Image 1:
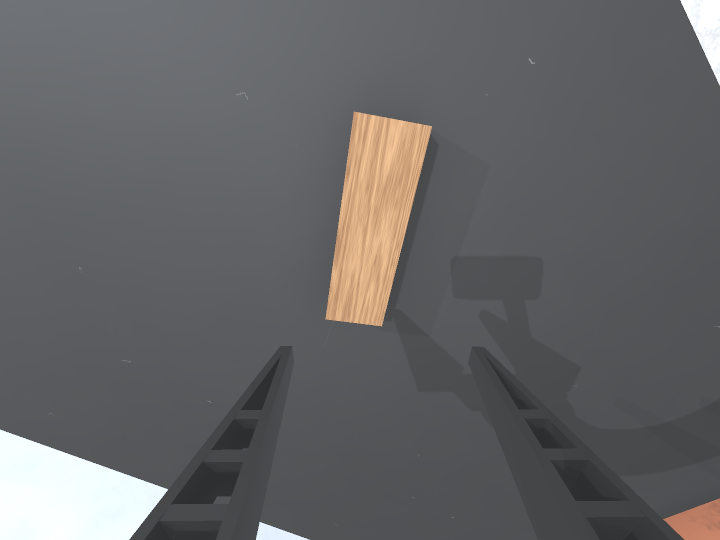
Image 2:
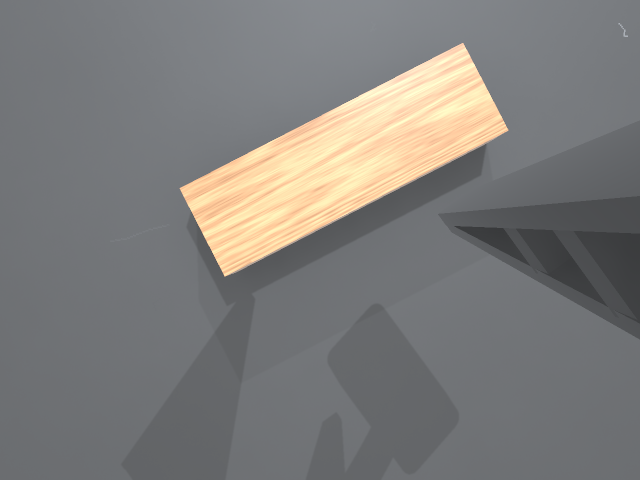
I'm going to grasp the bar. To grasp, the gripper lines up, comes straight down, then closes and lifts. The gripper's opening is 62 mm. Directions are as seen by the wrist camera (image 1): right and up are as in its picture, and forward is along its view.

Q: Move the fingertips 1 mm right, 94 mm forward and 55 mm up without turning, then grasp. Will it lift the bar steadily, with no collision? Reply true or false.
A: true

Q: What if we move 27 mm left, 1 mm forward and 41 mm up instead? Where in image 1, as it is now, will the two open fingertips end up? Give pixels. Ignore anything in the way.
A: (216, 236) and (392, 238)

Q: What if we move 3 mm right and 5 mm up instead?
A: (302, 339) and (480, 340)

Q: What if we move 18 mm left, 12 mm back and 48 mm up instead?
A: (227, 209) and (427, 211)
